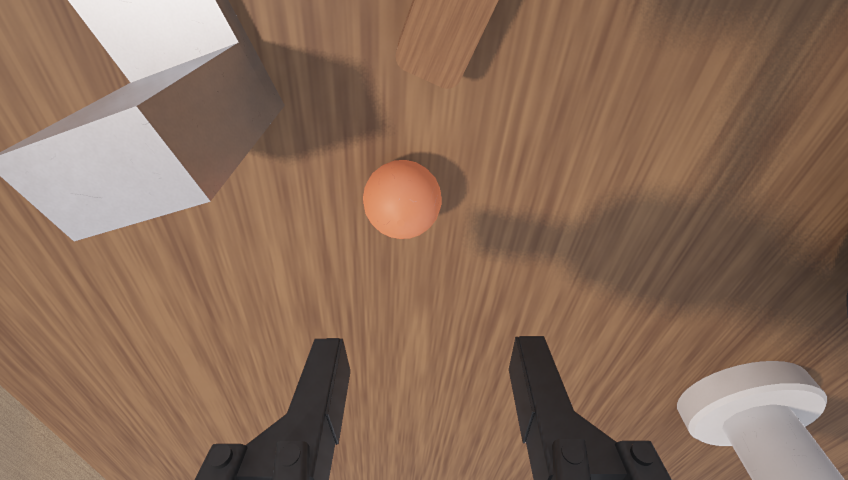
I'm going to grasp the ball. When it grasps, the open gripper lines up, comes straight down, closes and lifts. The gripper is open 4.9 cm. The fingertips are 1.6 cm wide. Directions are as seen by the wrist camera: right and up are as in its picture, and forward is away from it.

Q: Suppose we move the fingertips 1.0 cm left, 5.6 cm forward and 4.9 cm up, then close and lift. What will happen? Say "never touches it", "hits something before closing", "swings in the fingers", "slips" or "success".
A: success

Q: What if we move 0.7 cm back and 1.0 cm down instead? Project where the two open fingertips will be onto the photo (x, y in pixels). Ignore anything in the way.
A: [342, 396] and [517, 395]

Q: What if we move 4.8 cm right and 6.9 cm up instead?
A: [508, 124] and [673, 121]
